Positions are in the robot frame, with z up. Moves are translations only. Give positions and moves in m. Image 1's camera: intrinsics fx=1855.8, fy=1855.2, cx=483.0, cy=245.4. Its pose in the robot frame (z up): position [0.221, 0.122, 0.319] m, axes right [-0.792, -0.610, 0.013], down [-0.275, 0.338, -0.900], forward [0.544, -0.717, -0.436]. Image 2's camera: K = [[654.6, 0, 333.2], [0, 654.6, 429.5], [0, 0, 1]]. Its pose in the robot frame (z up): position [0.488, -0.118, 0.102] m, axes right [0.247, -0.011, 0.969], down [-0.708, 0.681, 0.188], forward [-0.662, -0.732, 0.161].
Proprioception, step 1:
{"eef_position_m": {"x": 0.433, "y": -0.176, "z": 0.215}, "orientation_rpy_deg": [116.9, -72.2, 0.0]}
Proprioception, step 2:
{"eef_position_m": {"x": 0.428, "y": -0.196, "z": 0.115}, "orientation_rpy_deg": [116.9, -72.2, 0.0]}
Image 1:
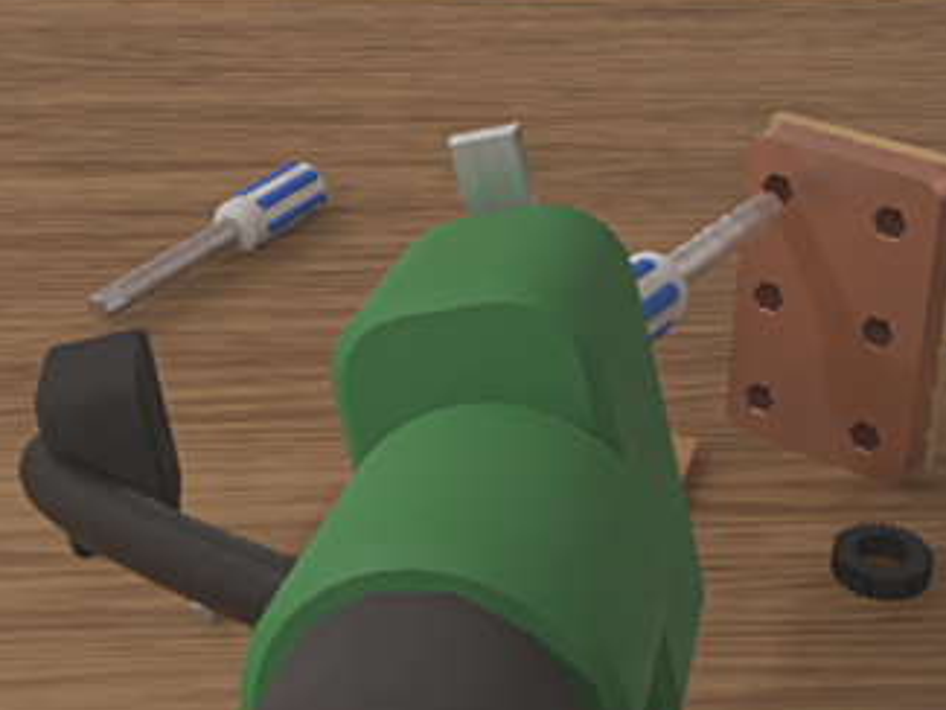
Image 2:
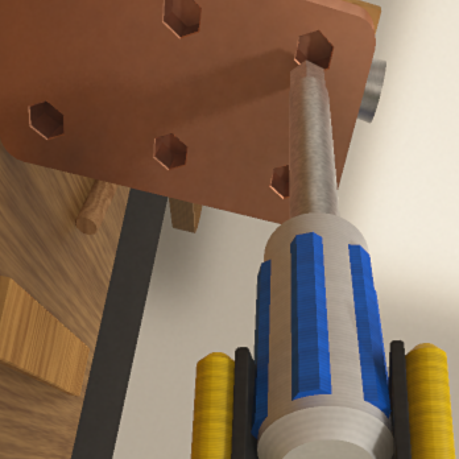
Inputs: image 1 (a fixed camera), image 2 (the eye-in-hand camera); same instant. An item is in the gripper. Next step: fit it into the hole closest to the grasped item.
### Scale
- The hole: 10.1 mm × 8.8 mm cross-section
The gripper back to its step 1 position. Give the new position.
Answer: {"x": 0.433, "y": -0.176, "z": 0.215}

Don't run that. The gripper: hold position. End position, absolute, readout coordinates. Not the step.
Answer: {"x": 0.428, "y": -0.196, "z": 0.115}
